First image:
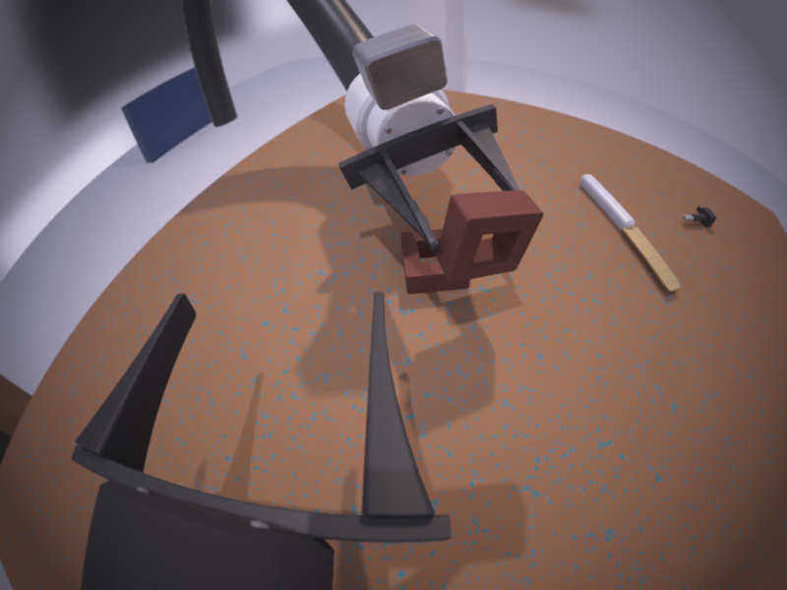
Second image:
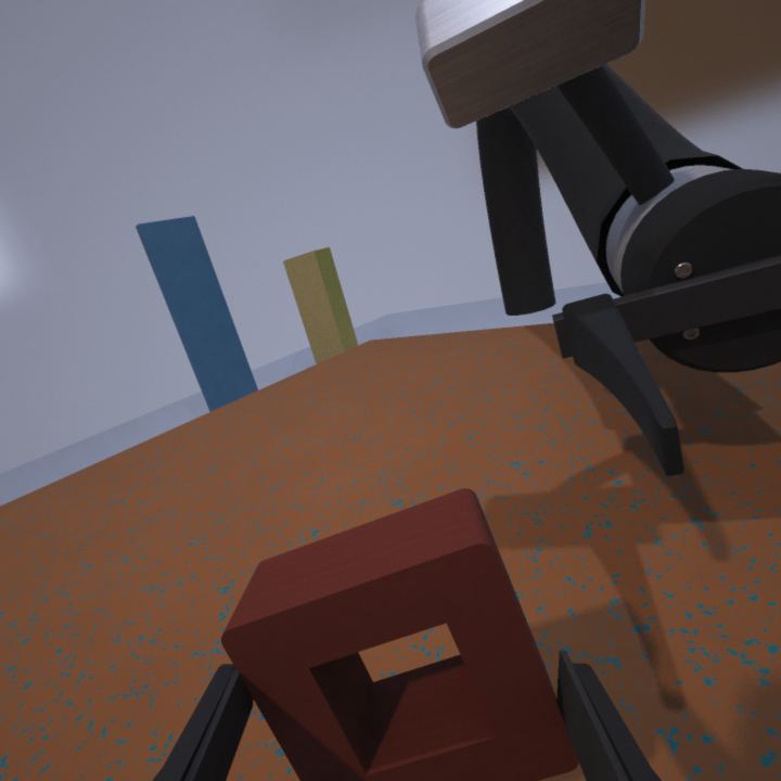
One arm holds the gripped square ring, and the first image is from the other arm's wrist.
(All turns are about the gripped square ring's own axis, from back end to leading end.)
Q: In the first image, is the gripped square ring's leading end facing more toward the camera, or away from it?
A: Toward

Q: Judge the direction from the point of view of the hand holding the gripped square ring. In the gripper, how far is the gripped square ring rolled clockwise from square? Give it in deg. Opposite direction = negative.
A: -21
